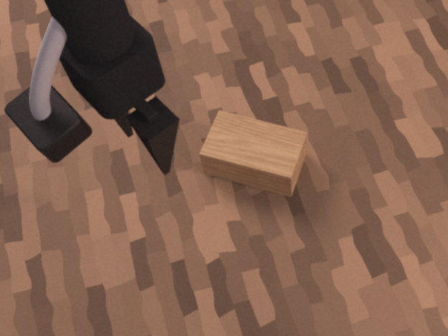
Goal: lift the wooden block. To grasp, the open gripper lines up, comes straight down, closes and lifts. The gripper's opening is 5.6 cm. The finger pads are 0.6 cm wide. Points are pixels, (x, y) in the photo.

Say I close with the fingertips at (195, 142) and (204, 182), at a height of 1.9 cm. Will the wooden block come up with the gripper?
No
